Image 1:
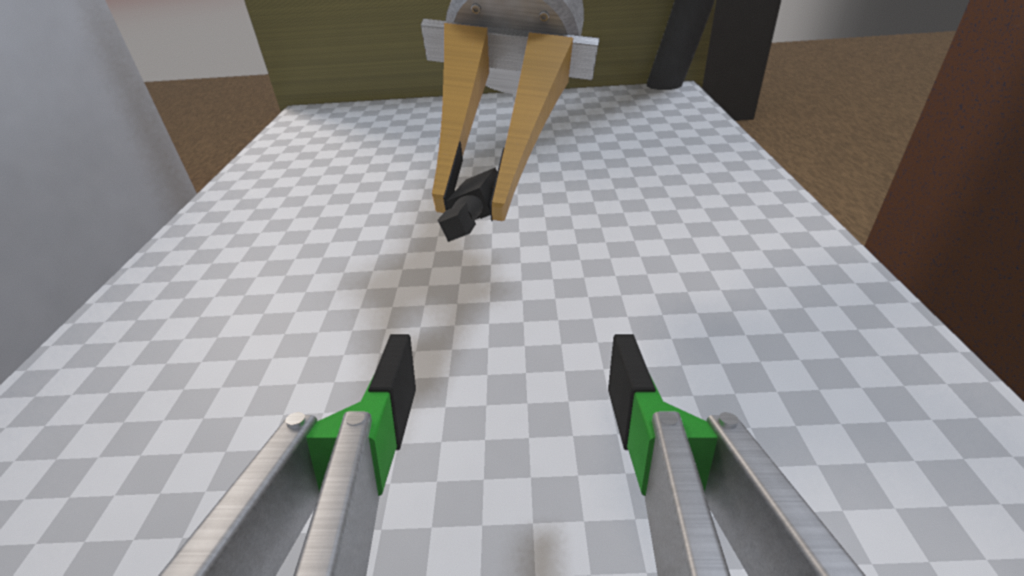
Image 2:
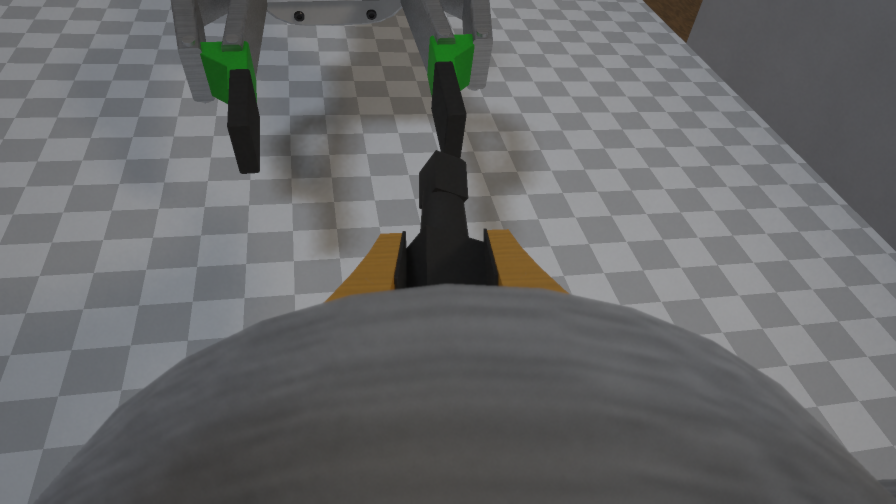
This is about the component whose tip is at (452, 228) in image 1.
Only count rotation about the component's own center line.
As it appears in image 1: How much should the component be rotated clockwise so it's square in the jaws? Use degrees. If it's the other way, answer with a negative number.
29
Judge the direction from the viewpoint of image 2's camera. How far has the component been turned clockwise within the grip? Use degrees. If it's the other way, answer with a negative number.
29
